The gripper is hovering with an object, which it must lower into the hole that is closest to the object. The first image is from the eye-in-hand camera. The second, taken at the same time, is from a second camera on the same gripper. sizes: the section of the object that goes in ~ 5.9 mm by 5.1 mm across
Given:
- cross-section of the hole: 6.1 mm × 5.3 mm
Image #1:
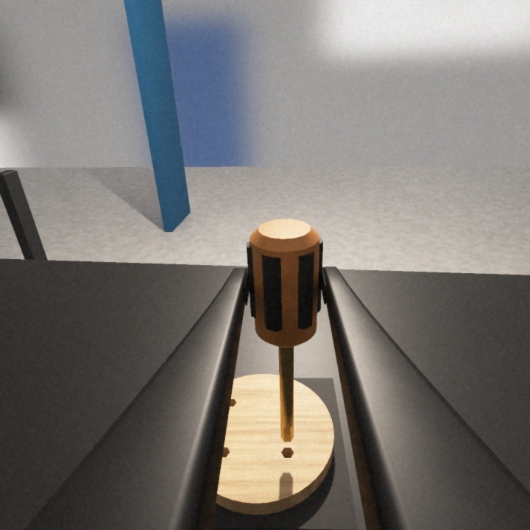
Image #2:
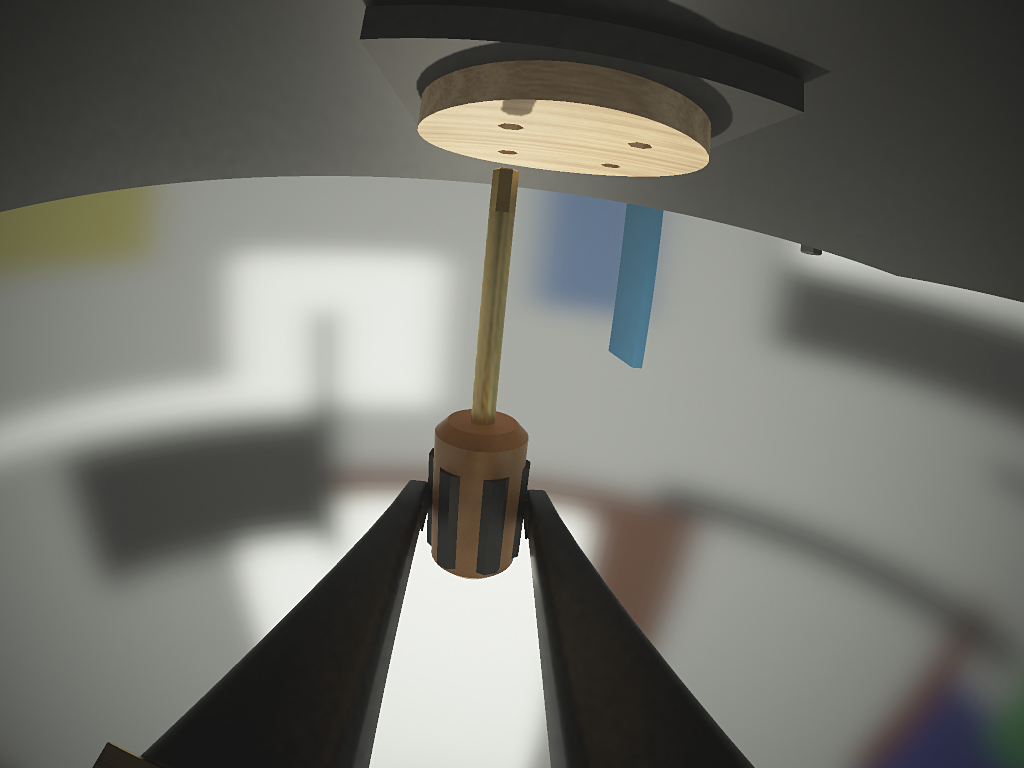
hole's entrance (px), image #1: (287, 452)
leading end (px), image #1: (287, 437)
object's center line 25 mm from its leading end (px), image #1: (286, 397)
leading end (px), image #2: (506, 169)
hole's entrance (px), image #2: (510, 126)
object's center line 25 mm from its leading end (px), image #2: (495, 278)
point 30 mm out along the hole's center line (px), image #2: (497, 255)
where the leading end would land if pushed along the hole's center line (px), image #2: (510, 126)
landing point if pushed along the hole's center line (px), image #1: (287, 452)
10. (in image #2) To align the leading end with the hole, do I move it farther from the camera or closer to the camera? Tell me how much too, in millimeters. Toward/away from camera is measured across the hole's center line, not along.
0.1 mm closer
